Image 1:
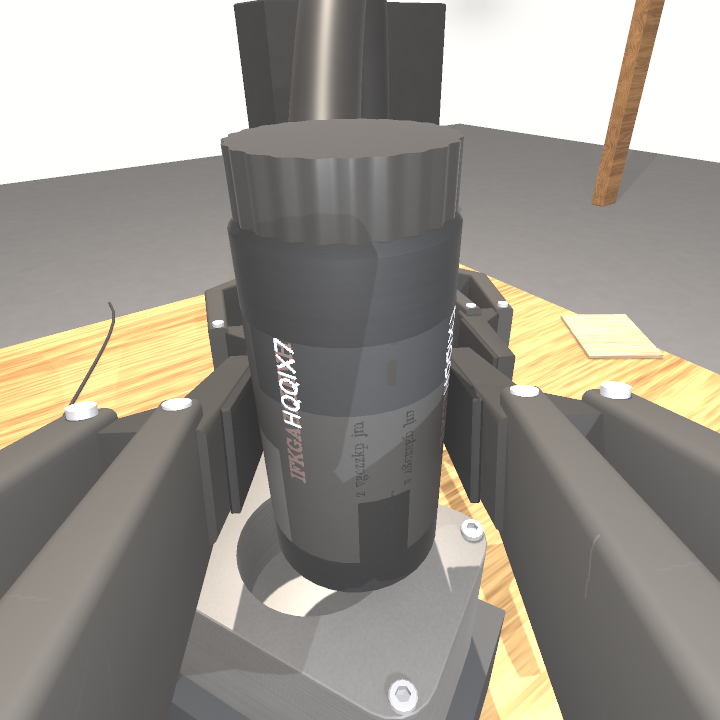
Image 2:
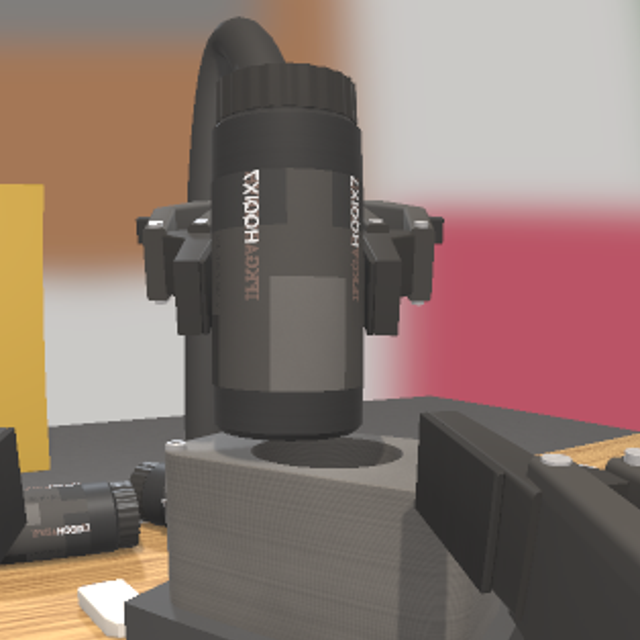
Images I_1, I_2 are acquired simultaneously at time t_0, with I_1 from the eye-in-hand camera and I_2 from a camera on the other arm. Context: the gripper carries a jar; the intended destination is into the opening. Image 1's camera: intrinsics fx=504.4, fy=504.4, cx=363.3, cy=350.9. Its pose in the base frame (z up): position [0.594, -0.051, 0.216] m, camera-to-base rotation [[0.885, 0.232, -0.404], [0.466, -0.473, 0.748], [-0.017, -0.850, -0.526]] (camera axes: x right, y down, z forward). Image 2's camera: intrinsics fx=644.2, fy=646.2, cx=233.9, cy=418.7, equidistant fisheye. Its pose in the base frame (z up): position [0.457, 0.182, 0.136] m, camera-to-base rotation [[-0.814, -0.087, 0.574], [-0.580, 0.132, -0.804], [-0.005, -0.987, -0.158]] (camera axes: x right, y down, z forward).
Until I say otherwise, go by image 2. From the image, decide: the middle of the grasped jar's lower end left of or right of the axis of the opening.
Left
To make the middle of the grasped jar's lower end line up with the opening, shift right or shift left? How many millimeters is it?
Right, 11.2 mm
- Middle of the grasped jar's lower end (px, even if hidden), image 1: [356, 523]
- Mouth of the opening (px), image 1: [316, 540]
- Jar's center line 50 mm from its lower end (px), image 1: [351, 369]
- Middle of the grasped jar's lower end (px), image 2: [287, 428]
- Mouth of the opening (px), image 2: [326, 450]
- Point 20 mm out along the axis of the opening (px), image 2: [328, 380]
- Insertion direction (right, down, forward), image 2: [0.01, 0.99, 0.16]
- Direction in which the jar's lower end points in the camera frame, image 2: [0.01, 0.99, 0.16]
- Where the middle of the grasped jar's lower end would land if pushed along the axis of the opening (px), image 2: [287, 450]
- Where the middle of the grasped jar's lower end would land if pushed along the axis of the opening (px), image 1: [357, 539]
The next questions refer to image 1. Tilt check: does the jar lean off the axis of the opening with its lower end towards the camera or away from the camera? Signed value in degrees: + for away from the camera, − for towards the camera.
0
